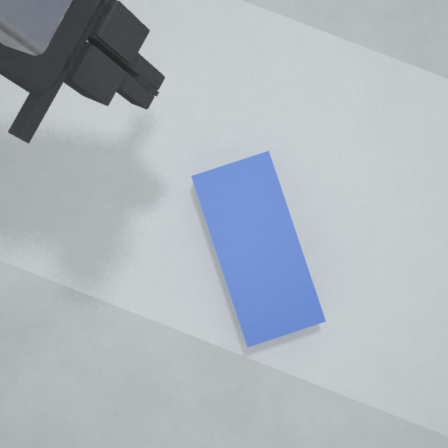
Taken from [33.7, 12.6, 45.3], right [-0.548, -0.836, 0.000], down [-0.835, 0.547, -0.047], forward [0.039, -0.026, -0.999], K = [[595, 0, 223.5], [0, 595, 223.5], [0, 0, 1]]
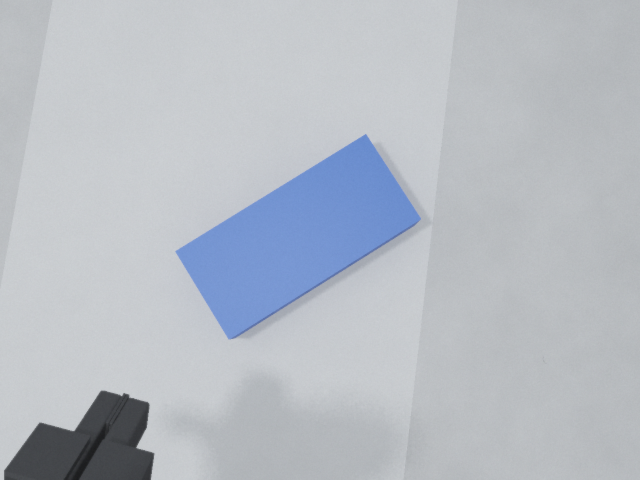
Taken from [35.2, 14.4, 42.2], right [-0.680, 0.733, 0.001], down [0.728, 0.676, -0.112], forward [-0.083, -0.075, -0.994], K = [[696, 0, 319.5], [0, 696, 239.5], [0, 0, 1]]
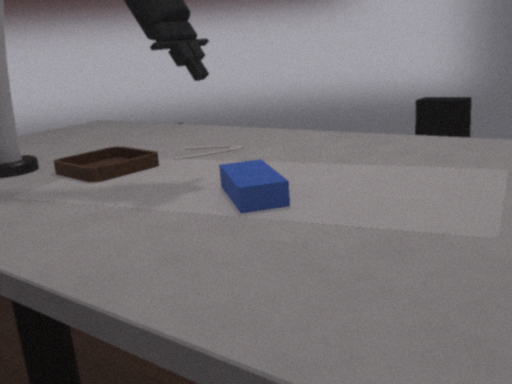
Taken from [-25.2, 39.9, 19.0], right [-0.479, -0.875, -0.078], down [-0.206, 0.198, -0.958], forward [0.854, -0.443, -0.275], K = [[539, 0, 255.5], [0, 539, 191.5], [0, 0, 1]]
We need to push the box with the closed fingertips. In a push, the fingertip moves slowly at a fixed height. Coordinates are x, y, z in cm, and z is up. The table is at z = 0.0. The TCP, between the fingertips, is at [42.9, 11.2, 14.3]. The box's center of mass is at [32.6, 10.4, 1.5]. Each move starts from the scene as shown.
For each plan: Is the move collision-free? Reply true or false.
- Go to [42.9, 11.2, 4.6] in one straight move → true
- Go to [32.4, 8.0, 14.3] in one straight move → true
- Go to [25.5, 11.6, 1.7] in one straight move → false
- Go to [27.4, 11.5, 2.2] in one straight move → false
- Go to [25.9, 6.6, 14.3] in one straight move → true
